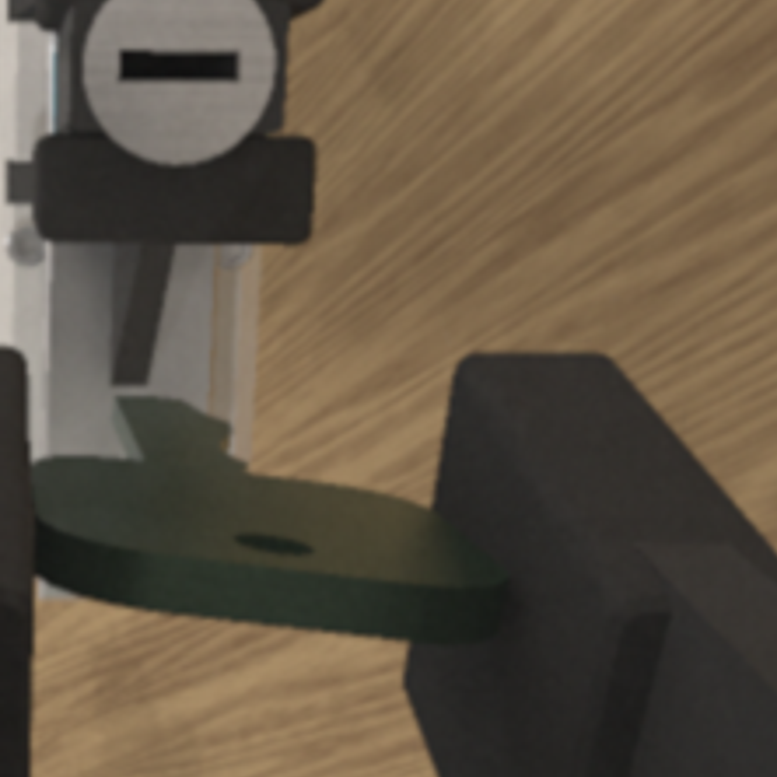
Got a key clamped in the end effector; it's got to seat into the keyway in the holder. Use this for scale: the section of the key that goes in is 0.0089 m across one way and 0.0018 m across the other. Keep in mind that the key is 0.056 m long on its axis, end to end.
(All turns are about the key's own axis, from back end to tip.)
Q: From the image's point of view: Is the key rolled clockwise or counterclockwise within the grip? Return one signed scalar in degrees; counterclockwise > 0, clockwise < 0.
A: -6

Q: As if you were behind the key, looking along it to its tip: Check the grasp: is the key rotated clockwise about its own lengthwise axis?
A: yes

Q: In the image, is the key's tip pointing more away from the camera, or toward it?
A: away

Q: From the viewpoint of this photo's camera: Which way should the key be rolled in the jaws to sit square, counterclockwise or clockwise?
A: counterclockwise
